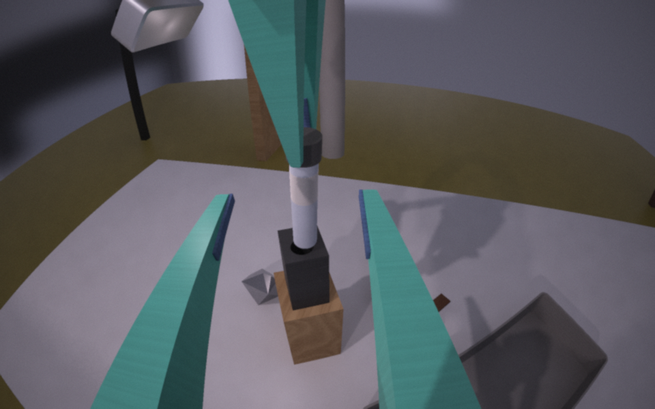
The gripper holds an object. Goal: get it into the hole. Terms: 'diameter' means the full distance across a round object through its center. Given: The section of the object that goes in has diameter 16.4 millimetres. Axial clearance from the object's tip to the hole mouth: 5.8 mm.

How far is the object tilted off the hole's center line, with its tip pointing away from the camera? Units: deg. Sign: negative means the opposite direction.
8
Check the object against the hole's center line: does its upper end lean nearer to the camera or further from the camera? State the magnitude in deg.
8° nearer
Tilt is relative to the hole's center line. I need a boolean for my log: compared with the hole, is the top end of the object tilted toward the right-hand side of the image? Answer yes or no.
yes
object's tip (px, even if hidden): [305, 240]
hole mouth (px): [302, 246]
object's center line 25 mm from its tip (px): [304, 215]
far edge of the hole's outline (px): [301, 238]
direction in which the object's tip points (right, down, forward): [-0.04, 0.73, 0.68]
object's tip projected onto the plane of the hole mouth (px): [305, 246]
